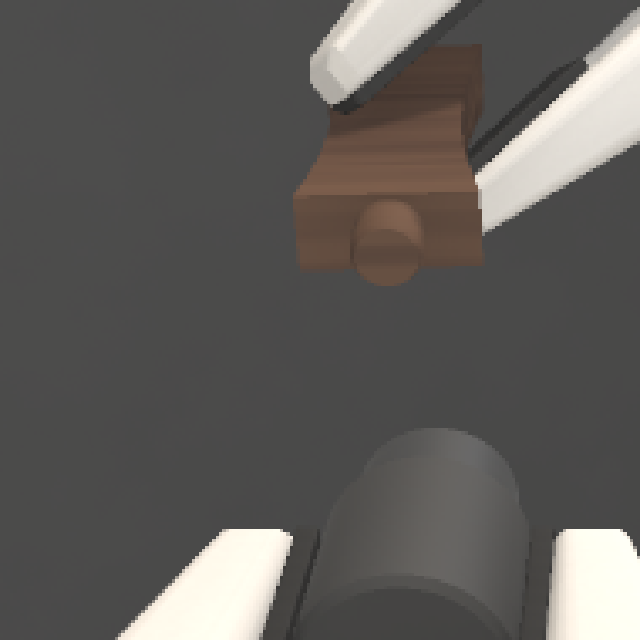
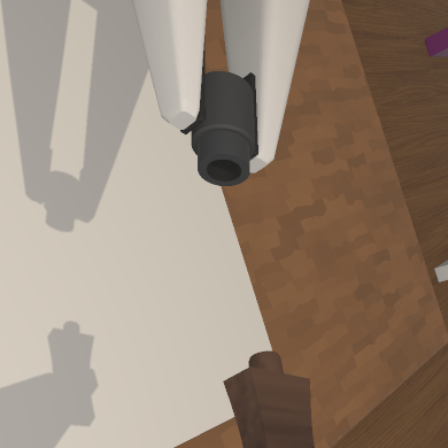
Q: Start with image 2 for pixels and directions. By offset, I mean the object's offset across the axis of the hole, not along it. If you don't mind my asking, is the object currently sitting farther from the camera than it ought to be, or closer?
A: farther

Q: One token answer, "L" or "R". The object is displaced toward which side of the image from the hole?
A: R

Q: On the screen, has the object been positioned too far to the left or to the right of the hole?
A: It has been positioned too far to the right.

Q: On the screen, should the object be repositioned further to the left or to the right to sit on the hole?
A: It should be repositioned further to the left.

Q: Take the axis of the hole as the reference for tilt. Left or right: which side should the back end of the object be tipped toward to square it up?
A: Left

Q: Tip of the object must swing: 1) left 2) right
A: 2

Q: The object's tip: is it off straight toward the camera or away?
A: Away, by 2°.

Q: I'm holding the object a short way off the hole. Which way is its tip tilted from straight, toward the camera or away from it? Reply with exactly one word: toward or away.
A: away

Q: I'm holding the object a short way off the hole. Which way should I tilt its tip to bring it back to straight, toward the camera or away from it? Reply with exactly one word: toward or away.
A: toward
